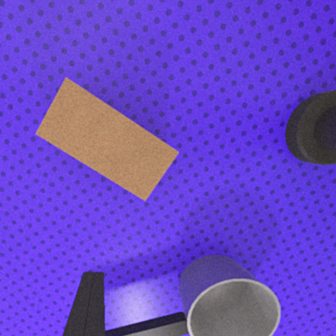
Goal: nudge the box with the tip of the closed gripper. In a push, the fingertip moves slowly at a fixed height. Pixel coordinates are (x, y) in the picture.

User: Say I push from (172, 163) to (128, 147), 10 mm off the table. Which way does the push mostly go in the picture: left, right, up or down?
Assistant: left

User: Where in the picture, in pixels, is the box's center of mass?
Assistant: (108, 141)

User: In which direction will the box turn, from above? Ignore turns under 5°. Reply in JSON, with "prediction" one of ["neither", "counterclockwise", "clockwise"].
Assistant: {"prediction": "neither"}
